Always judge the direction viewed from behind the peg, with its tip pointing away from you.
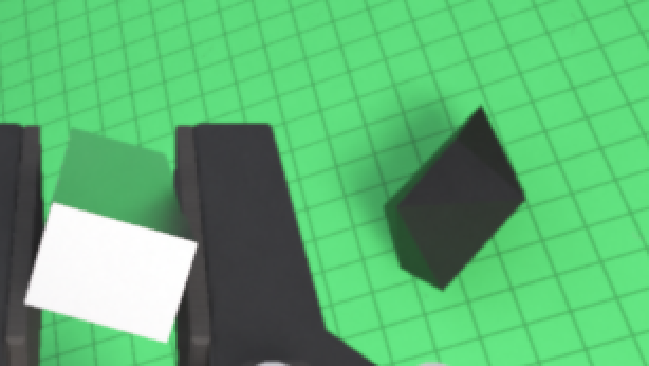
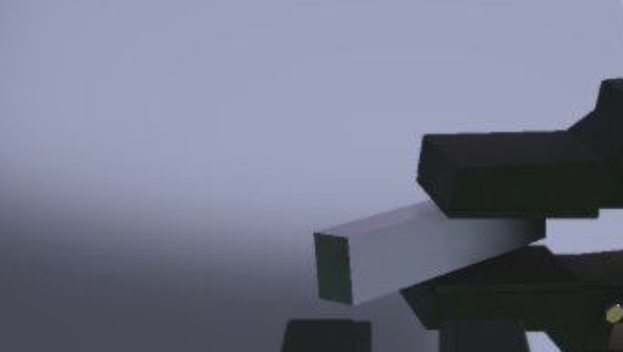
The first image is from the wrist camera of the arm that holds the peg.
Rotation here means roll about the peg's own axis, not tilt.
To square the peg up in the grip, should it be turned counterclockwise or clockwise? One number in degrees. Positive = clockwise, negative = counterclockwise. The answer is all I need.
-16
